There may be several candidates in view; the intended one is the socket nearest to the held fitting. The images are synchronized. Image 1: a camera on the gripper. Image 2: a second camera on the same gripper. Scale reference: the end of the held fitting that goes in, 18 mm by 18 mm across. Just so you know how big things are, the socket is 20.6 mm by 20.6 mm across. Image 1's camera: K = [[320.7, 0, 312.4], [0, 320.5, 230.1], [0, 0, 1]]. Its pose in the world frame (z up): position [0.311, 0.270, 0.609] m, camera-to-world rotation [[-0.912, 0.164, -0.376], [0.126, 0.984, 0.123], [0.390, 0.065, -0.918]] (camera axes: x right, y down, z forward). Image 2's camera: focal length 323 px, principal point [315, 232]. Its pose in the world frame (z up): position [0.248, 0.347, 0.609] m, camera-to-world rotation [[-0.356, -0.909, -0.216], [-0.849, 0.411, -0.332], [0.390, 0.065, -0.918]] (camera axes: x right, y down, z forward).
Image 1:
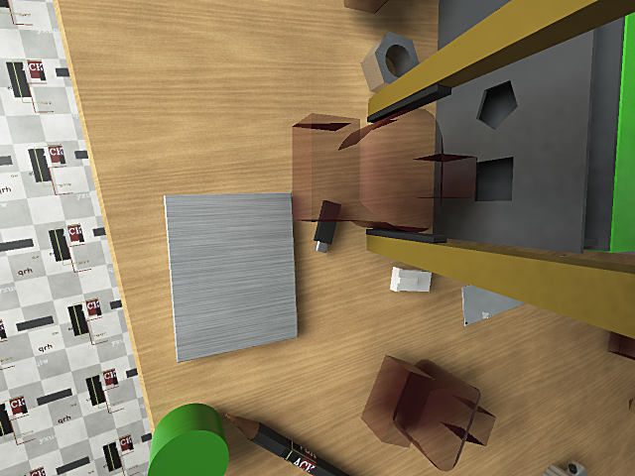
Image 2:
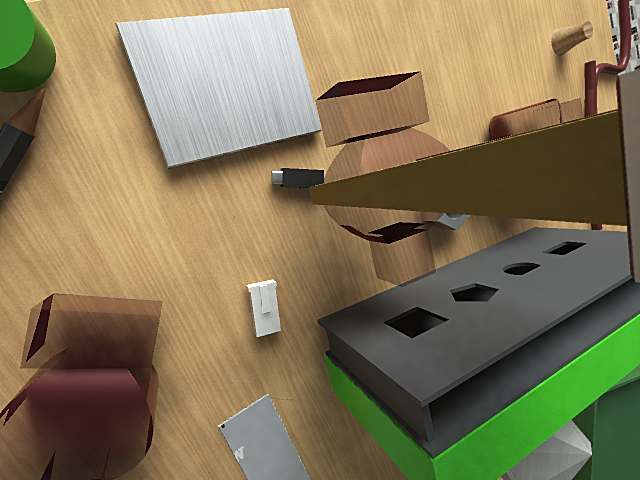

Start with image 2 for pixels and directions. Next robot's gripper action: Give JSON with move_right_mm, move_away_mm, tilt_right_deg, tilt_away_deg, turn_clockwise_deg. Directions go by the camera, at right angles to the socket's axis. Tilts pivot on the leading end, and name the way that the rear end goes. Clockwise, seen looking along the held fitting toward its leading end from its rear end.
{"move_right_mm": 0.0, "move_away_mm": 0.0, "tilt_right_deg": 0, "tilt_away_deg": 0, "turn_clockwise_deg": 0}
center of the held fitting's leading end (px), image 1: [460, 178]
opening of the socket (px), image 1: [492, 180]
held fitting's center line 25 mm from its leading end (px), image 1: [419, 176]
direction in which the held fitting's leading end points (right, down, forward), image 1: [0.92, -0.03, 0.39]
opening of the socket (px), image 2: [414, 321]
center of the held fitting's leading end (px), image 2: [405, 276]
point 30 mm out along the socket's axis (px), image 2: [402, 258]
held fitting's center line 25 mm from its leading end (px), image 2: [394, 221]
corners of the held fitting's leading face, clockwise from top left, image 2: [378, 278], [408, 266], [434, 273], [402, 287]
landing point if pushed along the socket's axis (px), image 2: [414, 321]
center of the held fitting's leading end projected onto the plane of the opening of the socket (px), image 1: [492, 180]
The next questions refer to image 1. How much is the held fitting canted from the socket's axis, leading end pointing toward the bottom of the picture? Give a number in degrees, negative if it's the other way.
0
